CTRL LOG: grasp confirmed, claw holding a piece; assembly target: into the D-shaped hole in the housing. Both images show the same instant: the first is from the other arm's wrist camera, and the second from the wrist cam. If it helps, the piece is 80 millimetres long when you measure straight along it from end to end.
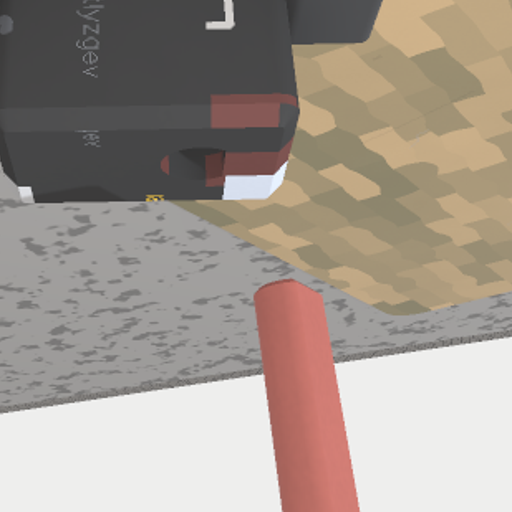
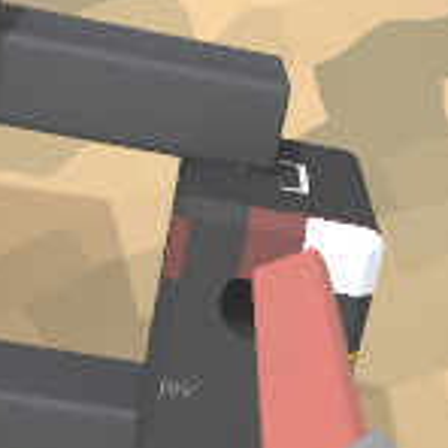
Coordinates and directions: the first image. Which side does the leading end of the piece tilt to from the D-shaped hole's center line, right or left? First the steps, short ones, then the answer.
Leading end at [289, 288]
10 mm back along its center line: [304, 385]
If it were straight, that would be at [299, 386]
The difference has a component of 4.9 px right
At about 9.66 px/mm, that's 4.9 / 9.66 = 0.5 mm
Its rear end leans asin(0.5 / 10) = 3° that way, so its leading end points left
Final answer: Left
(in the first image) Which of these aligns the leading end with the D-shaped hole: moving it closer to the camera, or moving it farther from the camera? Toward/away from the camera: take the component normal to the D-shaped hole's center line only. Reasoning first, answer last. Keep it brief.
The first image: leading end at [289, 288], D-shaped hole at [199, 164]
The second image: leading end at [290, 276], D-shaped hole at [259, 305]
Let g be the gap along the axis, d the offset away from the first image's camera, and s the offset to the right in the first image
s ≈ 9.0 mm
In the first image it looks 13.8 mm out along the axis: 0.92 g + 0.4 d - 0.02 s = 13.8
In the second image it looks 3.4 mm across the axis (right is positive): 0.99 d + 0.13 s = 3.4
Solving: g = 14.2 mm, d = 2.3 mm
Final answer: Closer
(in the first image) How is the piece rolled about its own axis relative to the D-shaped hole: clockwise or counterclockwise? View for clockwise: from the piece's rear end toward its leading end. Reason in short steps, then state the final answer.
Across its leading end, its midline runs from [267, 294] to [311, 283]
Matched to the D-shaped hole, that would run from [265, 290] to [313, 286]
So it's rolled about 32° counterclockwise
Final answer: Counterclockwise
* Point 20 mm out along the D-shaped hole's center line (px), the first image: [209, 342]
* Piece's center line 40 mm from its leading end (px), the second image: [312, 428]
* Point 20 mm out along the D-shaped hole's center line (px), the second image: [262, 375]
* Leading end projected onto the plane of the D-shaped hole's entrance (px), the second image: [286, 233]
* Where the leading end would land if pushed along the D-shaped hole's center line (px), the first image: [276, 167]
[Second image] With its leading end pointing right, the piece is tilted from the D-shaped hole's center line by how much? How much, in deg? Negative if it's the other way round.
-1
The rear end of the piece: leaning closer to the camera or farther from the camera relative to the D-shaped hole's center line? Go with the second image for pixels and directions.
Closer
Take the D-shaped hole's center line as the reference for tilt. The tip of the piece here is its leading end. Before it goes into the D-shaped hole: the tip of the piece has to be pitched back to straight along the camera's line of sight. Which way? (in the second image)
Toward the lens
